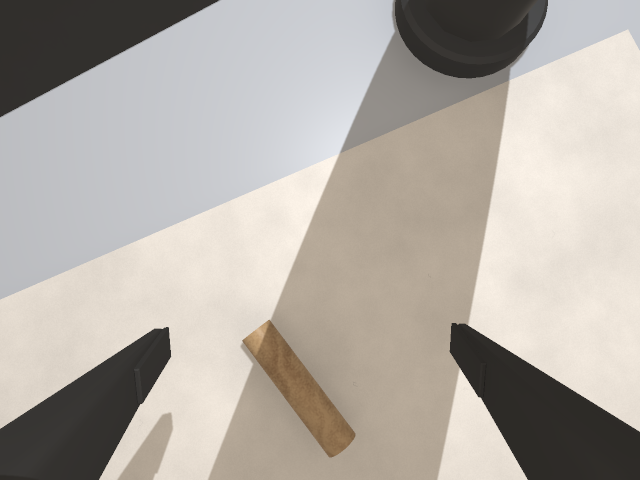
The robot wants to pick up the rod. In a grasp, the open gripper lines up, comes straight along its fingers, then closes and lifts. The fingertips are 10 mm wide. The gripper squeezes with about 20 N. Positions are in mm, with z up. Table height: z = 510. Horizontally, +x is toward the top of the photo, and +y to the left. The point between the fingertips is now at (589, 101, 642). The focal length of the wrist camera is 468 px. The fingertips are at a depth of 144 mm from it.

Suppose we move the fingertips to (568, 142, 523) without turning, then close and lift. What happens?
It slips out as the fingers close.
